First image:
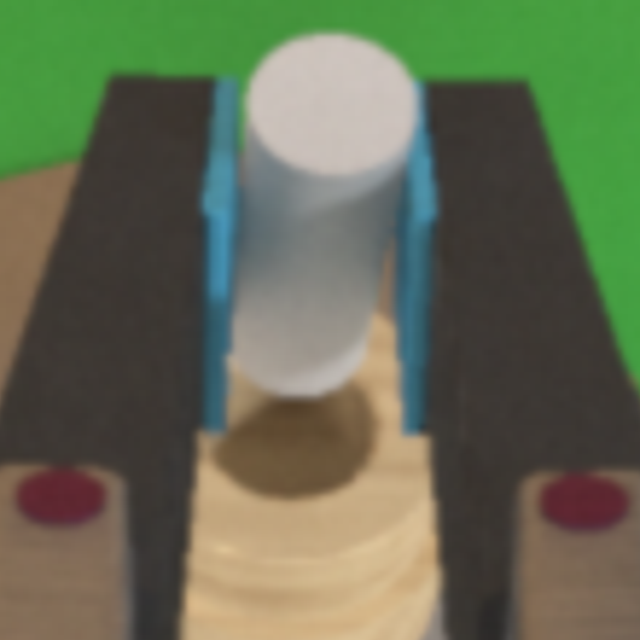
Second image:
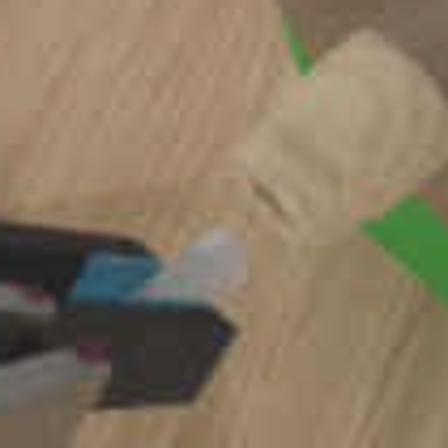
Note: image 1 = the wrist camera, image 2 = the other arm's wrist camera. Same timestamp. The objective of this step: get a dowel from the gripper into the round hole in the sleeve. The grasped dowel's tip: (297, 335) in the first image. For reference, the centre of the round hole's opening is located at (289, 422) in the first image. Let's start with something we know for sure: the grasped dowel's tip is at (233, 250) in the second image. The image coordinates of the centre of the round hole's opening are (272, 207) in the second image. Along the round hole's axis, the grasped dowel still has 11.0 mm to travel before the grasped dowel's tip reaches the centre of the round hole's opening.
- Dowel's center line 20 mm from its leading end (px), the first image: (314, 224)
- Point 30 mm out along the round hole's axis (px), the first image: (304, 250)
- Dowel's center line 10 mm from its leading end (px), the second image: (194, 281)
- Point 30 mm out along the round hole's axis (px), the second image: (158, 308)
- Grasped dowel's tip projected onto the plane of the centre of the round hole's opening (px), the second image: (274, 213)
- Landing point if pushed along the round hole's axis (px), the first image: (292, 393)

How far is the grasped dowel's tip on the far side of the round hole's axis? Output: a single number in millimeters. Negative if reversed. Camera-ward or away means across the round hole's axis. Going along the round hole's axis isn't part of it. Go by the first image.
3

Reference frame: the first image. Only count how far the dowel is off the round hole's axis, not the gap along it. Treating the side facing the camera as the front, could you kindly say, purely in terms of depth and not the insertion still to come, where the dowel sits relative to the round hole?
Behind it

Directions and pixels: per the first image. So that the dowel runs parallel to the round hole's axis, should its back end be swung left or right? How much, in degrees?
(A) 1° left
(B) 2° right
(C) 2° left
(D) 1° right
C

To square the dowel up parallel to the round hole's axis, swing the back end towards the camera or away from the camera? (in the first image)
Away

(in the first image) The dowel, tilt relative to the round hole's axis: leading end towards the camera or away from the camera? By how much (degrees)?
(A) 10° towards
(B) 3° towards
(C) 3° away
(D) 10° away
C

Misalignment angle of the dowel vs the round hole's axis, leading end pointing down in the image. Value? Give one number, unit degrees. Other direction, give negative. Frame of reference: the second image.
3

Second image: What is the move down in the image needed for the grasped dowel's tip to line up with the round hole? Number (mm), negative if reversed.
-1

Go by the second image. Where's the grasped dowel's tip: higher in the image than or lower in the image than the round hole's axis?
Lower
